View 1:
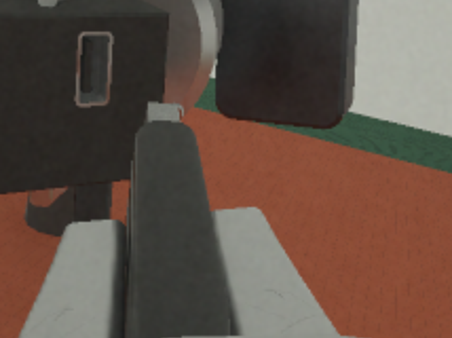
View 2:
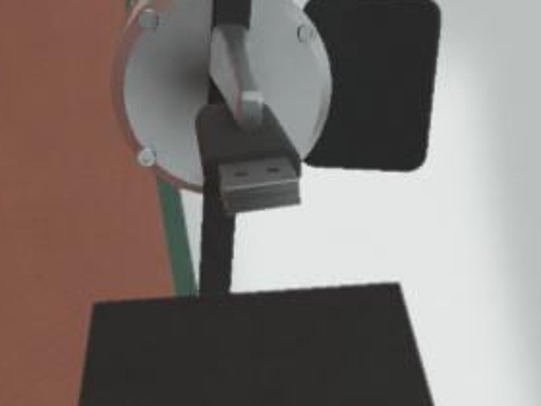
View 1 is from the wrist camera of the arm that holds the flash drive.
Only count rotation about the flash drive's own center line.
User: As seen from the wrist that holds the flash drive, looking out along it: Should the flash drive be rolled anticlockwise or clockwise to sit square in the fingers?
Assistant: anticlockwise

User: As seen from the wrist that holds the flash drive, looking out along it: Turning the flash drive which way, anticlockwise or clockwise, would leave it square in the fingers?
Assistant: anticlockwise

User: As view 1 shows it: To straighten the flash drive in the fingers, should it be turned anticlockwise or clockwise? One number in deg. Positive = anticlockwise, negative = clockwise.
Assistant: 10.4

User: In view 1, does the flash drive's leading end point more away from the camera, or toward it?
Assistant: away

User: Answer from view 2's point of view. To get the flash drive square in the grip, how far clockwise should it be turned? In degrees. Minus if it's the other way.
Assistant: 10.4
